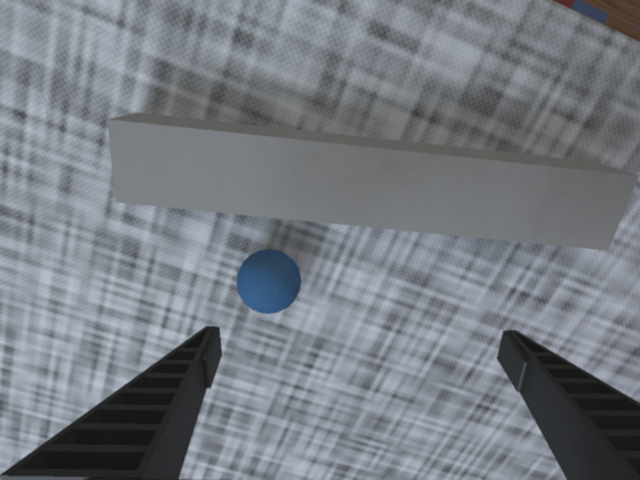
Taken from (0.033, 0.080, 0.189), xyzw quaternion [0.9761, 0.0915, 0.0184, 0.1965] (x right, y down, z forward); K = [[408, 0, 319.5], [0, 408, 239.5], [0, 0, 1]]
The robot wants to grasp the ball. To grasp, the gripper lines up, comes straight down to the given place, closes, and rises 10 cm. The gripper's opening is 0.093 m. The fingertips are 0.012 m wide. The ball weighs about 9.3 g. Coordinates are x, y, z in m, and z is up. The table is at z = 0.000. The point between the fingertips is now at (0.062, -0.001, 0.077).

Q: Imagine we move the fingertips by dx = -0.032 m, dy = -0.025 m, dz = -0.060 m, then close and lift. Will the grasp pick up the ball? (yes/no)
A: yes

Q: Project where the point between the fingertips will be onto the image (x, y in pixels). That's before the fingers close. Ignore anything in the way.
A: (273, 296)

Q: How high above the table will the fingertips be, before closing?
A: 0.017 m

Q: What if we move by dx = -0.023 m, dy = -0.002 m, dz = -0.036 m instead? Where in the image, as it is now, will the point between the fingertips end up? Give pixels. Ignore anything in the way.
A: (296, 284)

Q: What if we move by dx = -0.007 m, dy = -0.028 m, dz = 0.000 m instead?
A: (325, 402)
